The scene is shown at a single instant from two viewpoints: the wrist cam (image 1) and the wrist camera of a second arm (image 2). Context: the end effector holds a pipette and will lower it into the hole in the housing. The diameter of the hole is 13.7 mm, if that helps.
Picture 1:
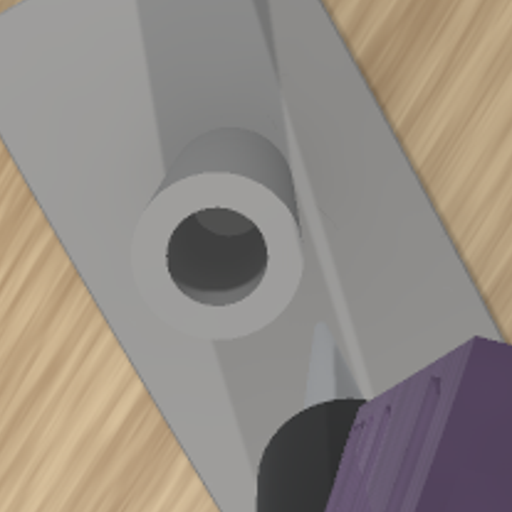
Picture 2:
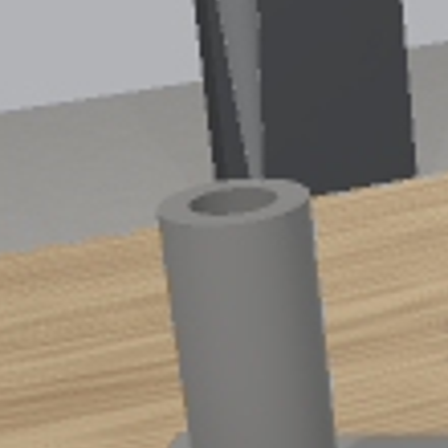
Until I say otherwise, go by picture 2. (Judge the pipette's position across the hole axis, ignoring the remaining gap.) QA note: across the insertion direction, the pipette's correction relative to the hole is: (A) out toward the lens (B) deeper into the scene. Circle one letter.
B
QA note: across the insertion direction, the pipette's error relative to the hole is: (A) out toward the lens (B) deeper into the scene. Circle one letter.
A
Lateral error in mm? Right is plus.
3.8 mm
